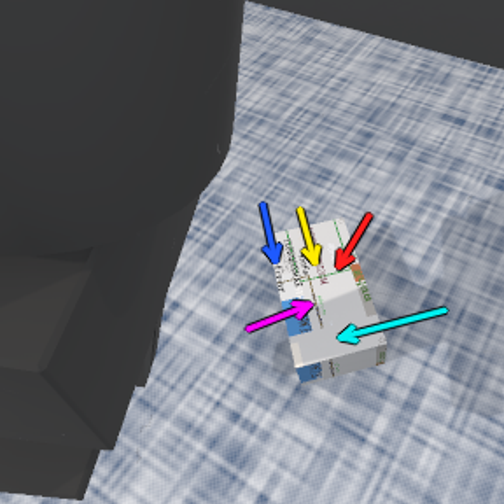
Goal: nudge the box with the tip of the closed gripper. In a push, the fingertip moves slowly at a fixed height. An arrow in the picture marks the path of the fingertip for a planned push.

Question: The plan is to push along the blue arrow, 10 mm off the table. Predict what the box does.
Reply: It slides, and turns counterclockwise by about 10° (seen from above).
